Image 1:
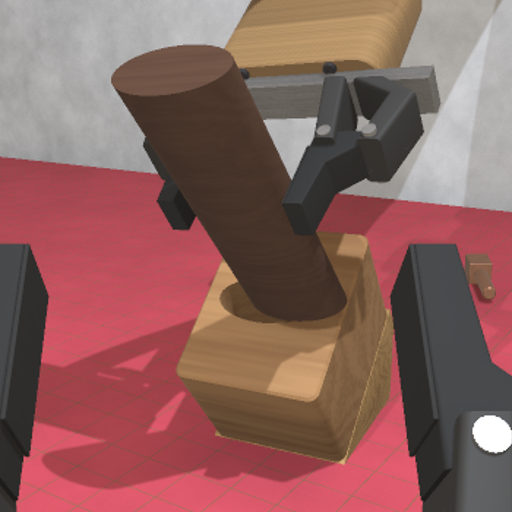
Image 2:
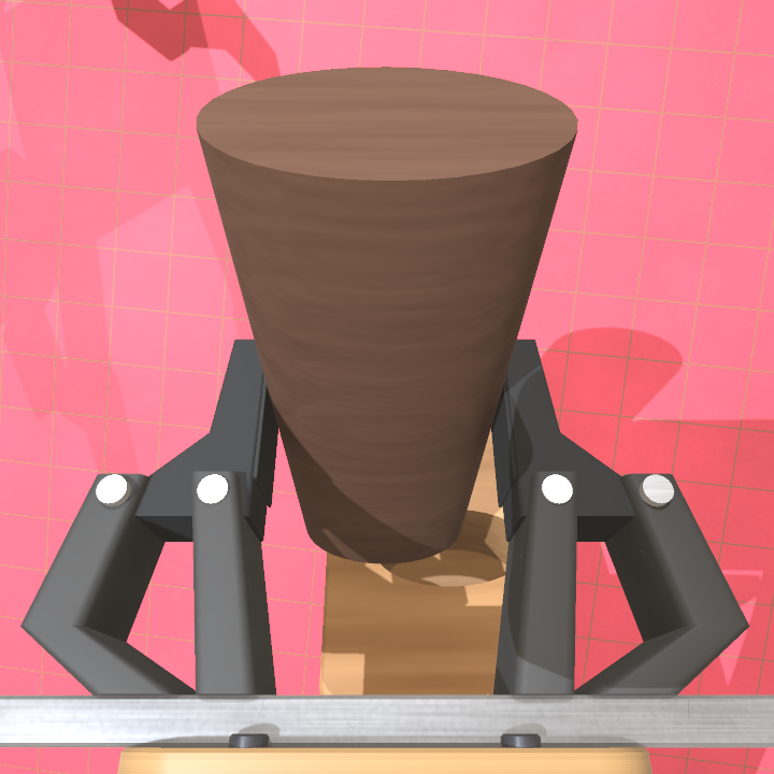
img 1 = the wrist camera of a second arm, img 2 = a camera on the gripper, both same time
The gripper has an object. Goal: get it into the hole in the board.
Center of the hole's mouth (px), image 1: (265, 300)
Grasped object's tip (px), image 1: (297, 299)
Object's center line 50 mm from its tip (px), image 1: (252, 218)
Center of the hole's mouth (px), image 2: (450, 546)
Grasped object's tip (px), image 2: (383, 525)
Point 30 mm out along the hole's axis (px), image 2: (451, 503)
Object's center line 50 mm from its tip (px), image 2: (384, 430)
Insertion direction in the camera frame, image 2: [0.08, 0.54, 0.84]
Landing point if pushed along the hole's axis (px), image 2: (386, 538)
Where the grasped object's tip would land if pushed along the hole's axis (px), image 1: (303, 312)
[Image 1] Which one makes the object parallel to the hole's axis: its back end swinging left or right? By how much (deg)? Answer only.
Right, 4 deg
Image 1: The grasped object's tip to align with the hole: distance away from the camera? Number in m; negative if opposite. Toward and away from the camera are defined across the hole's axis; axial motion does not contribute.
+0.013
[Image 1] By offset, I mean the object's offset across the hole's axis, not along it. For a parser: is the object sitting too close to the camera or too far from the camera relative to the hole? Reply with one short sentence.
It is too close to the camera.
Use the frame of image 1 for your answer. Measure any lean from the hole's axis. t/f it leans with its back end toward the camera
false
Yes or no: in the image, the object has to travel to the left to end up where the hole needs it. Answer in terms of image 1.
Yes
